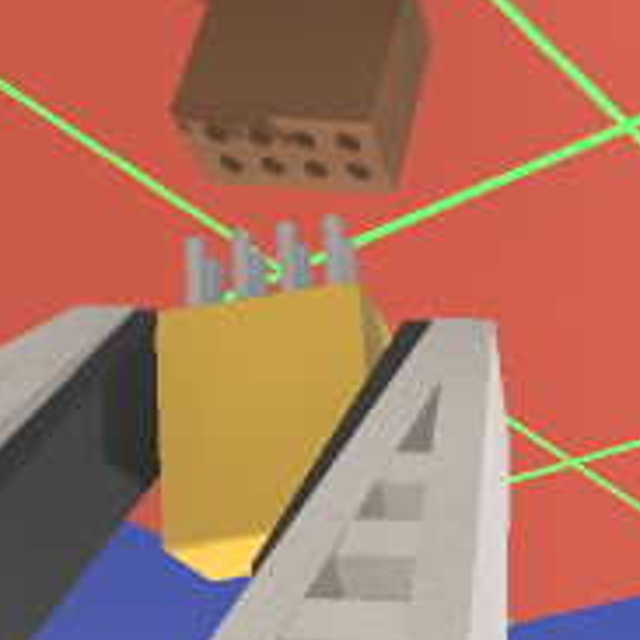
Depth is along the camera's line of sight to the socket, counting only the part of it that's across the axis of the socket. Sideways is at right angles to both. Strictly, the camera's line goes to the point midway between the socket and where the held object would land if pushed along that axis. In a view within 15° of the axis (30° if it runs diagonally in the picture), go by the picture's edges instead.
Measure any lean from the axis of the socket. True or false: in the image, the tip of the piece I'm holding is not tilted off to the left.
False

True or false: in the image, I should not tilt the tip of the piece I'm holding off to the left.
True

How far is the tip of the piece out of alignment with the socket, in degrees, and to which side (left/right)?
16 degrees, left

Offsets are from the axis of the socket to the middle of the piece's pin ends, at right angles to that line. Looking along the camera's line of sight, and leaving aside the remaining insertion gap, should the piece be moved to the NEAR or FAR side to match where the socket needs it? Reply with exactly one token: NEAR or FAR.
NEAR

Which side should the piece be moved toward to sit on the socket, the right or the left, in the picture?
left
